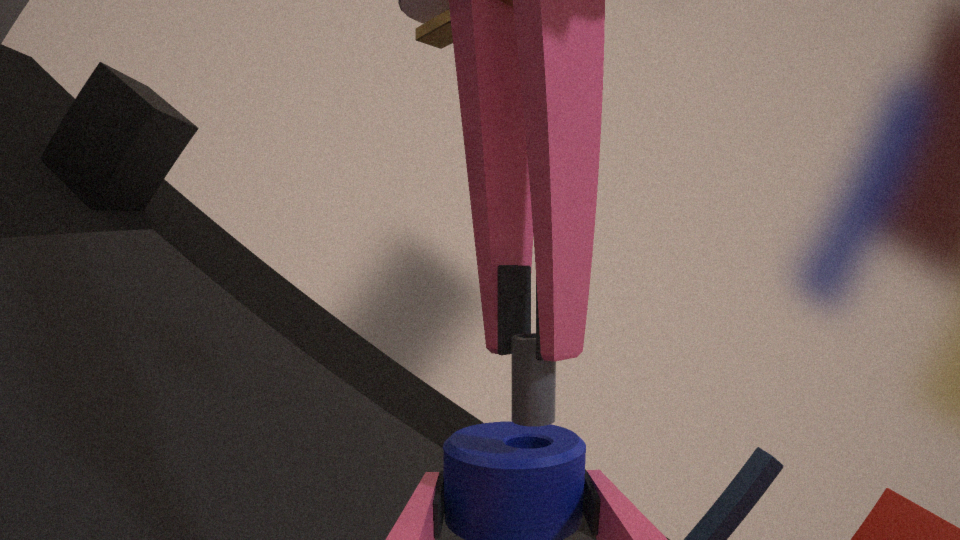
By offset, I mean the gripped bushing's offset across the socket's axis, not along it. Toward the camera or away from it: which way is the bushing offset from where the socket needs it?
Toward

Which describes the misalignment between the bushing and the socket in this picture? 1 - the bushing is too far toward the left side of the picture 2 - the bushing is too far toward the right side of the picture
2

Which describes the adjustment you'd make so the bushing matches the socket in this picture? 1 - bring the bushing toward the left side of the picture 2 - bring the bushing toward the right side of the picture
1
